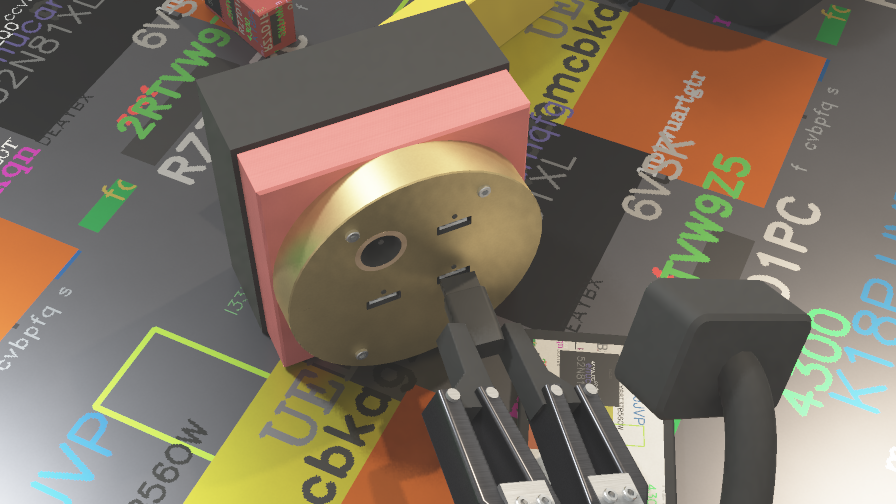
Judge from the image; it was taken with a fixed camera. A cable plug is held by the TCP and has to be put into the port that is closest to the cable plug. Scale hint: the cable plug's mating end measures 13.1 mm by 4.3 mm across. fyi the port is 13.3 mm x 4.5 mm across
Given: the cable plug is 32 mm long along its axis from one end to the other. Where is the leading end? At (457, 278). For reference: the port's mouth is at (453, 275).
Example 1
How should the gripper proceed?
Swing the cable plug's tail end 8° to the right, pivoting on its leading end. Twist it 2° clockwise, as seen from its tail end. Move the cable plug 0.1 cm to the left and 0.2 cm away from the viewer. Then push it straight in.
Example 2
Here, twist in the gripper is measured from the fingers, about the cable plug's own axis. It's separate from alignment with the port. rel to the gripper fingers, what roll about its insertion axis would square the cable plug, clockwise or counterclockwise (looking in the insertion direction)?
clockwise
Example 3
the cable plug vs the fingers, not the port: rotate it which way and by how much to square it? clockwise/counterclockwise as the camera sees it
clockwise, 28°
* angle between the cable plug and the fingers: 4°
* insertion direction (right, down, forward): [-0.42, -0.70, 0.58]
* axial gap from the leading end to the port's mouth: 0.3 cm
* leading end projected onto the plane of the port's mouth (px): (453, 272)
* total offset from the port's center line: 0.2 cm
